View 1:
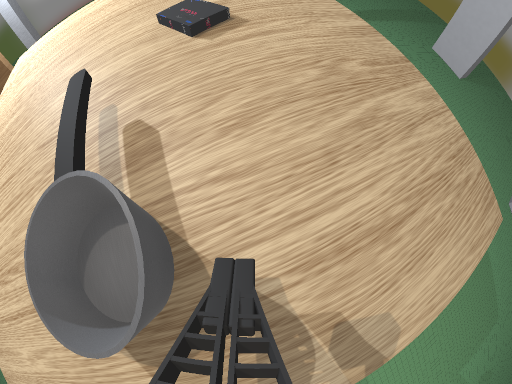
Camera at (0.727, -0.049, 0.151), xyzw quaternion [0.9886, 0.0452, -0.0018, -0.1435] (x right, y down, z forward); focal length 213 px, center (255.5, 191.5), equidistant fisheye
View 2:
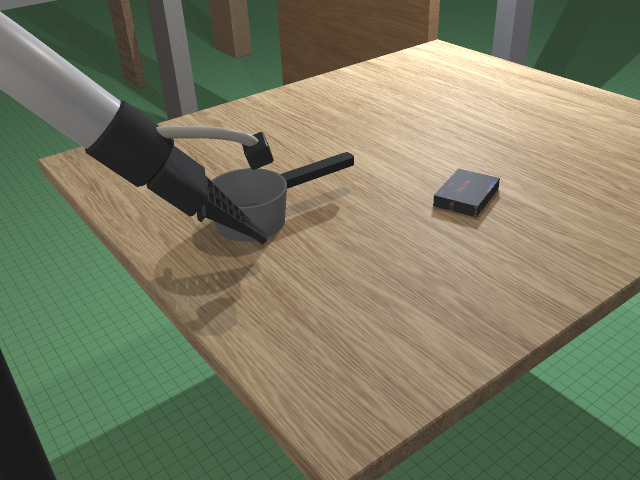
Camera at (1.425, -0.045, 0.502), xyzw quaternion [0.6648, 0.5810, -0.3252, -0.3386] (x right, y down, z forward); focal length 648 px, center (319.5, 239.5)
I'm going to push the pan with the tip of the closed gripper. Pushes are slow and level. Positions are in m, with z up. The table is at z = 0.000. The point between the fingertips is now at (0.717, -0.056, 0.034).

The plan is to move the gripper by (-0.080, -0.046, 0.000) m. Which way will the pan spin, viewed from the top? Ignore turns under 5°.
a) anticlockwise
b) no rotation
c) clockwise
c

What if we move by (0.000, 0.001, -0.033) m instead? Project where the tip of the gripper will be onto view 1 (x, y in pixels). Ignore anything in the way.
(239, 259)

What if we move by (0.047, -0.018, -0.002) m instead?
(316, 300)

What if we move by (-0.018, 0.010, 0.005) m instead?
(204, 241)

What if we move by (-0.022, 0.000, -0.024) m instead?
(206, 258)

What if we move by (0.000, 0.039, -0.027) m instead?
(244, 205)
